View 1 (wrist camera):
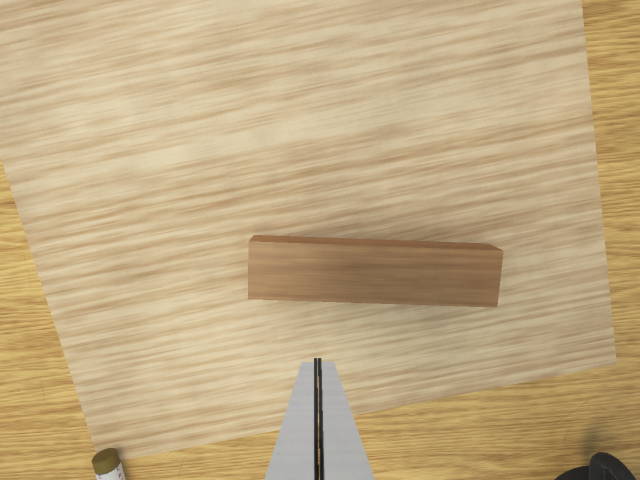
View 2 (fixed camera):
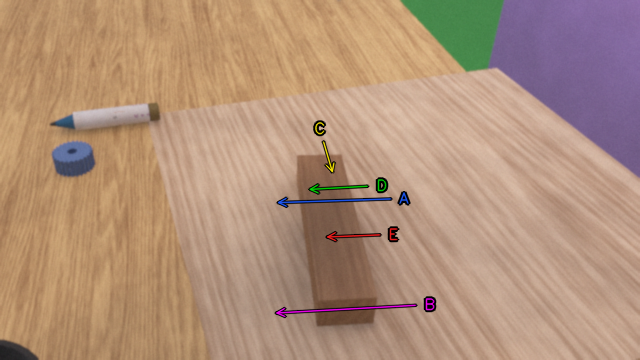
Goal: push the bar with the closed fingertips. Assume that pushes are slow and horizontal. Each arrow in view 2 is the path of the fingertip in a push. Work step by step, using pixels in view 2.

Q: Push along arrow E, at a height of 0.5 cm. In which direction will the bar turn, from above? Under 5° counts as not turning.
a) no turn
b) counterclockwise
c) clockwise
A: Center of mass: (330, 229)
Path: (380, 234) to (327, 236)
The line of the push goes through the center of mass.
That leaves almost no lever to turn it.
Answer: a
